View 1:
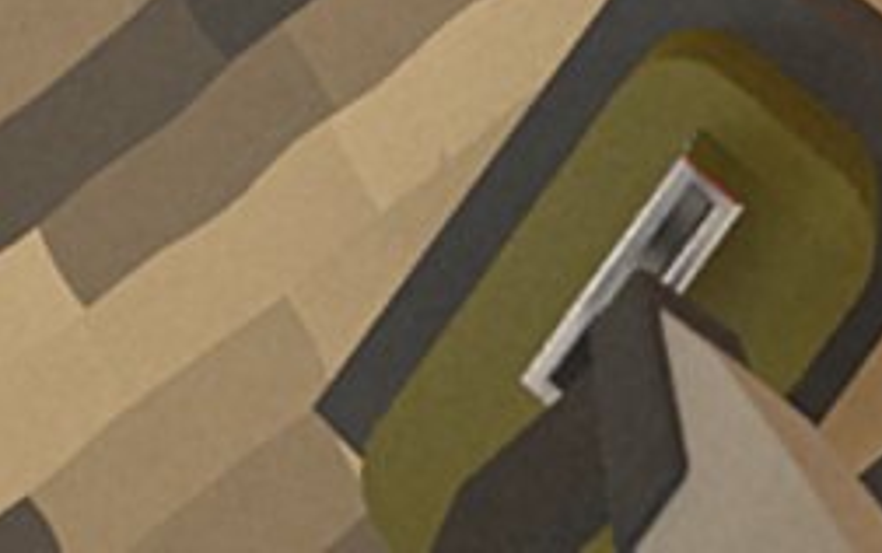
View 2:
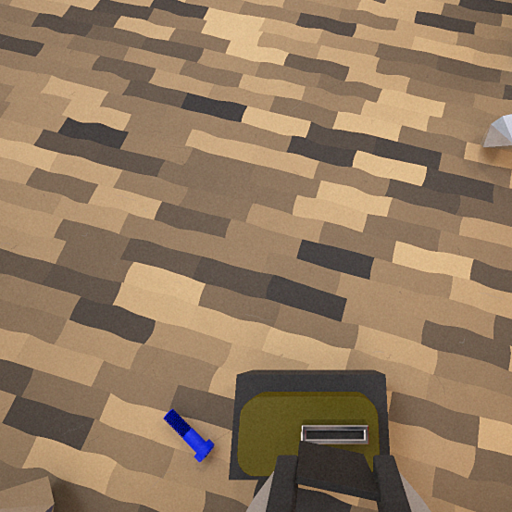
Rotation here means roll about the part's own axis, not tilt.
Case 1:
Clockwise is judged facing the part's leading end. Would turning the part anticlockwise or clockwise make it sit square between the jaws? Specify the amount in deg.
clockwise, 12°

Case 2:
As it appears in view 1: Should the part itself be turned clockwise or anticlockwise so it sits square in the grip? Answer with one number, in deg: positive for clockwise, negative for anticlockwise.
-12

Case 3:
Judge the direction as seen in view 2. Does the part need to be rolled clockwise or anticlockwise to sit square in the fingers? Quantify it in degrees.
anticlockwise, 12°
